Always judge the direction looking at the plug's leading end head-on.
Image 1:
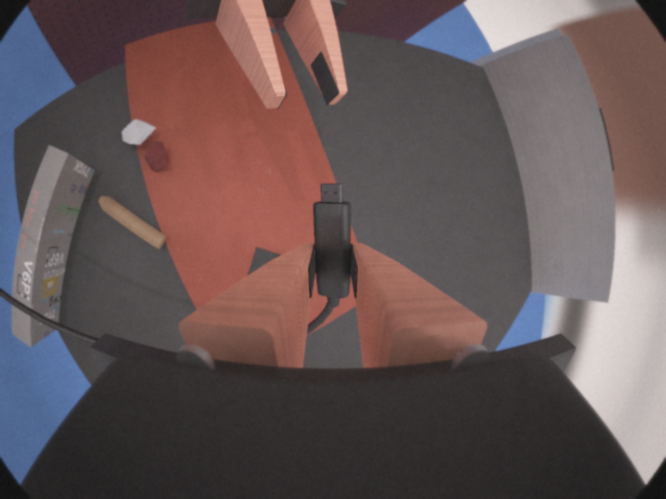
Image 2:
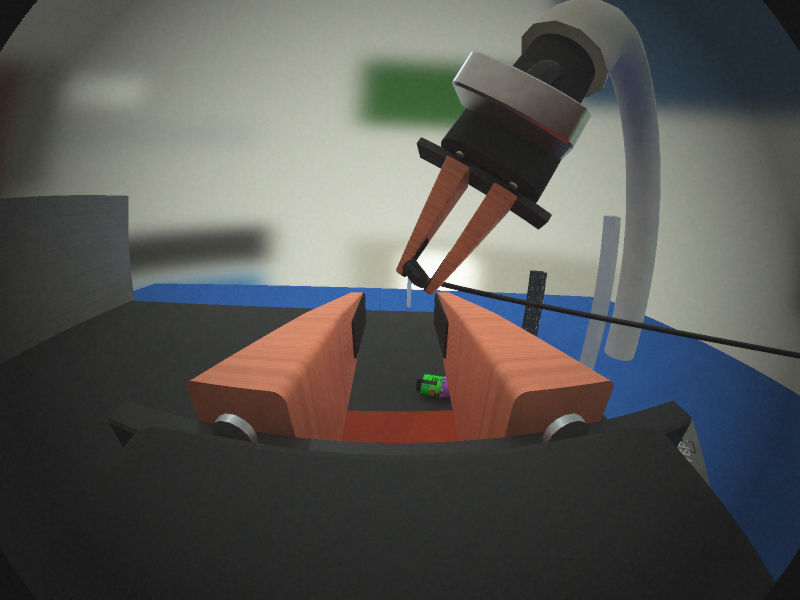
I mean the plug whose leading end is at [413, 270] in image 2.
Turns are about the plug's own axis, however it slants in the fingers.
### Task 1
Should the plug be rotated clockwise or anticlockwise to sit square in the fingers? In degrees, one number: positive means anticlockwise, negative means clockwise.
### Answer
+18.3
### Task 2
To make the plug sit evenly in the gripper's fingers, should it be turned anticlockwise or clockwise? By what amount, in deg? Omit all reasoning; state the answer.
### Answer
Anticlockwise, 18.3°
